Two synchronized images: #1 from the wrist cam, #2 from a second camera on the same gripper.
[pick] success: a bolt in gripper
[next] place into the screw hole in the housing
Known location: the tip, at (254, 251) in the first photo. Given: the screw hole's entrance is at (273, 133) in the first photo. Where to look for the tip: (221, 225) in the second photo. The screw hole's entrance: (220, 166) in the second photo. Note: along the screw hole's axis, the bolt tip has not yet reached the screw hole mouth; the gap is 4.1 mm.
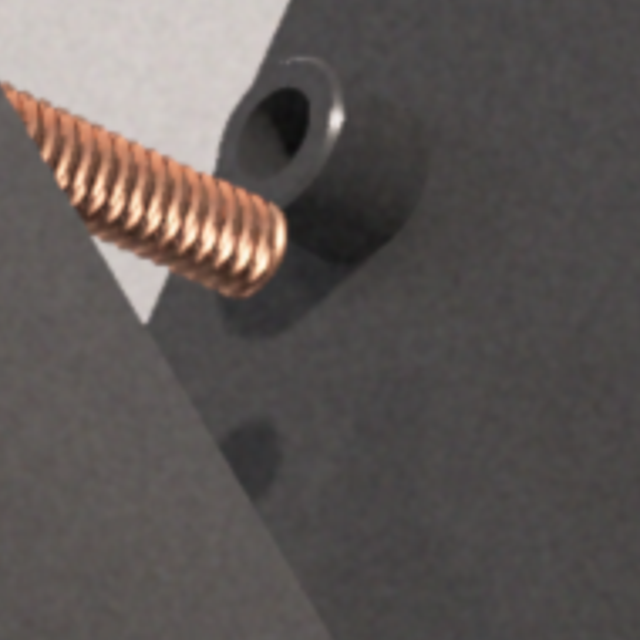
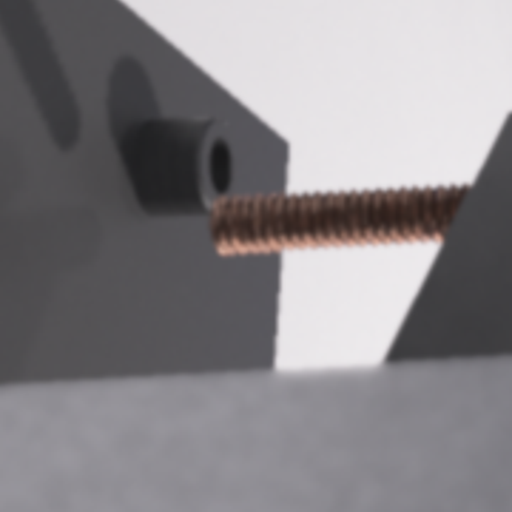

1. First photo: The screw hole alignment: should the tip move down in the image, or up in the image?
up

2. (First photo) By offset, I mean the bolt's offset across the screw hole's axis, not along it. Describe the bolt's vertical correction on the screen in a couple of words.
Move it up

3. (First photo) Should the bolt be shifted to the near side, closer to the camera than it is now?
No

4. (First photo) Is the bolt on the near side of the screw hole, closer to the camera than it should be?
Yes
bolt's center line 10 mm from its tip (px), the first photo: (115, 189)
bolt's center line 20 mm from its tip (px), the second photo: (413, 214)
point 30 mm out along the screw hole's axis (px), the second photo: (491, 157)
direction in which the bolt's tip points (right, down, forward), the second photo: [-0.98, 0.06, 0.20]
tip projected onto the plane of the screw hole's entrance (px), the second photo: (183, 226)
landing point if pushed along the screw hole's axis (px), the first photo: (306, 278)
